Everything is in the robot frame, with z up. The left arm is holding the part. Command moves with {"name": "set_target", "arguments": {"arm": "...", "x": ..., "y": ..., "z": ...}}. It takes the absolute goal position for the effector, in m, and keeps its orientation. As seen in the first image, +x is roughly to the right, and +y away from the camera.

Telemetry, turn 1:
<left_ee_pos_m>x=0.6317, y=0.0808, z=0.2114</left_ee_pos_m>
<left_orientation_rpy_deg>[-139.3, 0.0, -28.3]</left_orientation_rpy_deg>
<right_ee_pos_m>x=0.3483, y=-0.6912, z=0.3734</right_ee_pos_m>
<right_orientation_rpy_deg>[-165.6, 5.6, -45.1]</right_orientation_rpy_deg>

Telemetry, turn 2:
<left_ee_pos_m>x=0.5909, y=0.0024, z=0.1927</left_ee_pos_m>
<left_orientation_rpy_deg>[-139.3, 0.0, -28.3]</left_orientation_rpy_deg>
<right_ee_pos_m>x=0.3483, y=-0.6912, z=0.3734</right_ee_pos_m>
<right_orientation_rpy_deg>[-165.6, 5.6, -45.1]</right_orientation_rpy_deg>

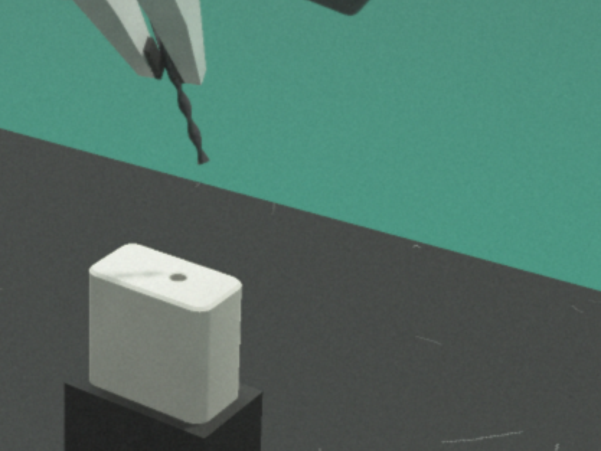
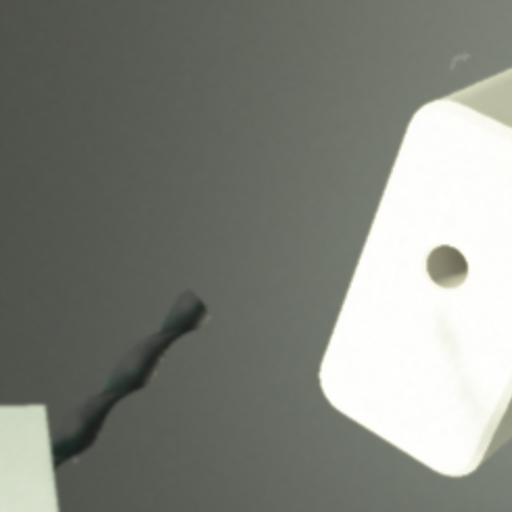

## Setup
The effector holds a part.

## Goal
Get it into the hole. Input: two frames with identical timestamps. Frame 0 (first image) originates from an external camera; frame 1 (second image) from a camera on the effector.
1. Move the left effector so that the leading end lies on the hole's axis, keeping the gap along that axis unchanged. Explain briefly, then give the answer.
Now at x=0.5909, y=0.0024, z=0.1927
Move by x=-0.0095, y=-0.0093, z=0.0000
x: 0.5909 - 0.0095 = 0.5814
y: 0.0024 - 0.0093 = -0.0069
z: 0.1927 + 0.0000 = 0.1927
Final answer: {"name": "set_target", "arguments": {"arm": "left", "x": 0.5814, "y": -0.0069, "z": 0.1927}}
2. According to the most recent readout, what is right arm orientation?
[-165.6, 5.6, -45.1]
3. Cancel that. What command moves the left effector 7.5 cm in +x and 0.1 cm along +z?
{"name": "set_target", "arguments": {"arm": "left", "x": 0.6659, "y": 0.0024, "z": 0.1937}}
